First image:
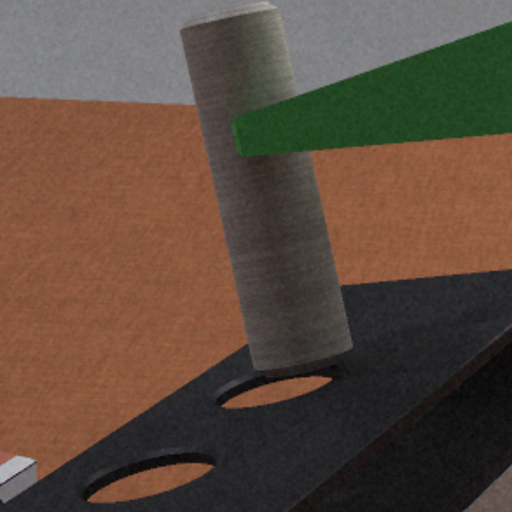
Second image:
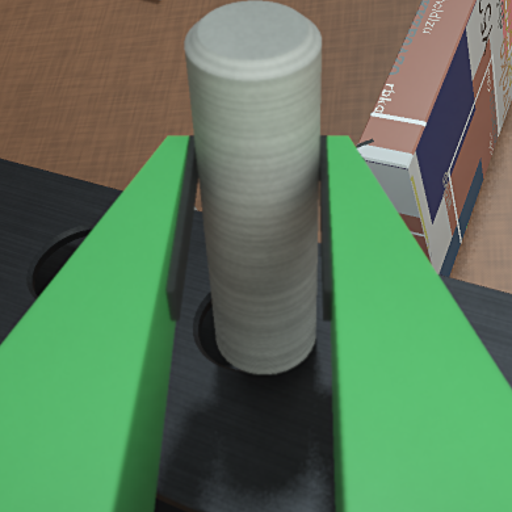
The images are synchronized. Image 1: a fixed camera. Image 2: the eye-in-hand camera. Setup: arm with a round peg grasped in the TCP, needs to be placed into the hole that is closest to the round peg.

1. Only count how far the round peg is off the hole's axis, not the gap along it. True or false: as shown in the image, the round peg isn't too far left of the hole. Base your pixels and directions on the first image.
True

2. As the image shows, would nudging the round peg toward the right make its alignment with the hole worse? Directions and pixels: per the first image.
Yes

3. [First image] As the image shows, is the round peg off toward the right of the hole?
Yes

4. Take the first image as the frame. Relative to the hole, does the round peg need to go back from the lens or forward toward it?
Forward toward the lens, 2.1 mm.

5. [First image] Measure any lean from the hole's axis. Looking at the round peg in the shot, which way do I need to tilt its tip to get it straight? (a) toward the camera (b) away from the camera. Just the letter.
b

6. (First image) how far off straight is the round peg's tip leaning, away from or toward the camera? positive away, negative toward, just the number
-8°

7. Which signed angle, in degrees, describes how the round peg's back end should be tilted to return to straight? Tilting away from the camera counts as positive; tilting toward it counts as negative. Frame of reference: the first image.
-8°
